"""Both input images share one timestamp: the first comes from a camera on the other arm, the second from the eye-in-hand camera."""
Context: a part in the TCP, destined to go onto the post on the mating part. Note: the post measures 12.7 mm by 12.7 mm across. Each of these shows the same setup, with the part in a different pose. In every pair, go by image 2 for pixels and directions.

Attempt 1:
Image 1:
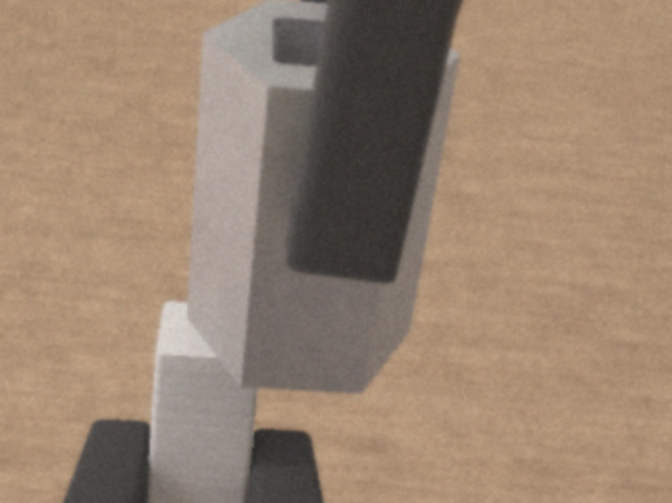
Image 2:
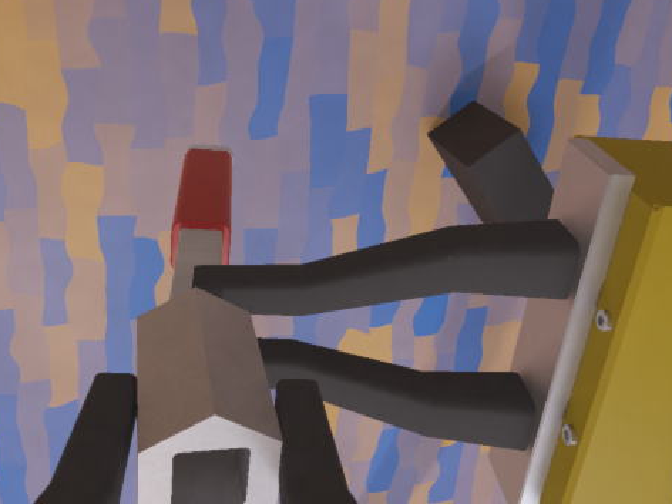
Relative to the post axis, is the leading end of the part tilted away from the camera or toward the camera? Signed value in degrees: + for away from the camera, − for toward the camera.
0
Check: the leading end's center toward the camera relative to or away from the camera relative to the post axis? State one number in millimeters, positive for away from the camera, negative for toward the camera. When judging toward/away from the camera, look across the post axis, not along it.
-11
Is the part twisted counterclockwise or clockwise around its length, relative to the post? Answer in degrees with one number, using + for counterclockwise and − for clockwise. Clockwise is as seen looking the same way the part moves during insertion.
0
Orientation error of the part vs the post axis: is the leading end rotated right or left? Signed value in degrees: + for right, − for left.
-8
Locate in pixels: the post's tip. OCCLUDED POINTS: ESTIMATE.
[188, 375]

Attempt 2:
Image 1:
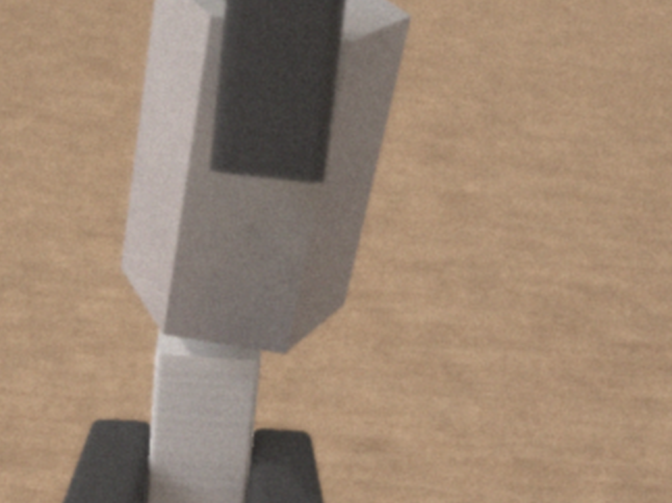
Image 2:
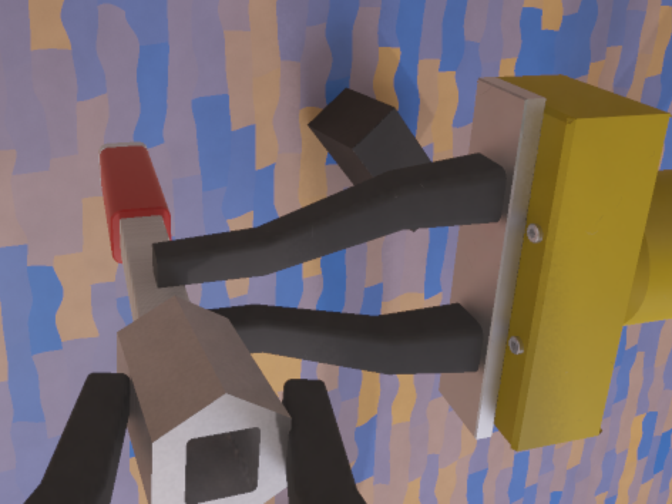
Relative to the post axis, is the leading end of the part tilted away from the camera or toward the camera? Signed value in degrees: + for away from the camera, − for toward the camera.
3
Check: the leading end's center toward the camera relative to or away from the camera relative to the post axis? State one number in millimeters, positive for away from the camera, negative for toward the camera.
-2
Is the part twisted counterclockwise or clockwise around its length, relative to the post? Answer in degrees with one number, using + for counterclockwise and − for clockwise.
-3
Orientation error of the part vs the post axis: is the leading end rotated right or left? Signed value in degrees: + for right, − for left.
-5
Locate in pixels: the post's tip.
[169, 346]

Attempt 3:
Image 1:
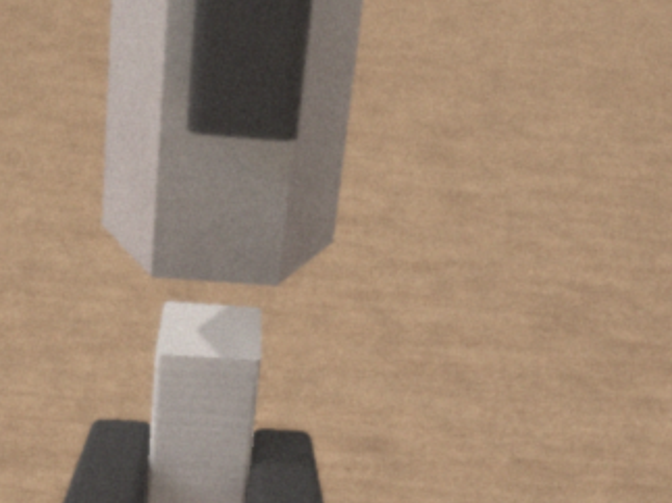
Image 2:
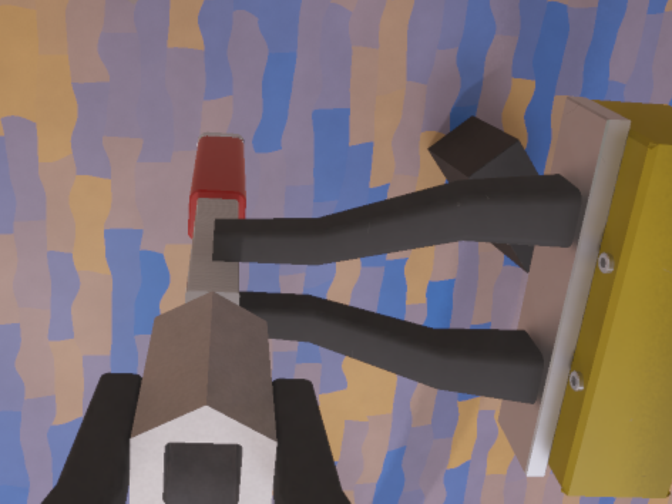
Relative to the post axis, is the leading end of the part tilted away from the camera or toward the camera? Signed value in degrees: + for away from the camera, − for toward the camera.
0
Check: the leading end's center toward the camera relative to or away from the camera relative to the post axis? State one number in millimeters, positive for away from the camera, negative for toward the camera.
0
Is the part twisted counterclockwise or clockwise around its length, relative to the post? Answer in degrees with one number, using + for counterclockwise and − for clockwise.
0
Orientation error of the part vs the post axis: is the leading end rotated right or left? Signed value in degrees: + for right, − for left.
0
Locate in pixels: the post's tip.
[211, 315]
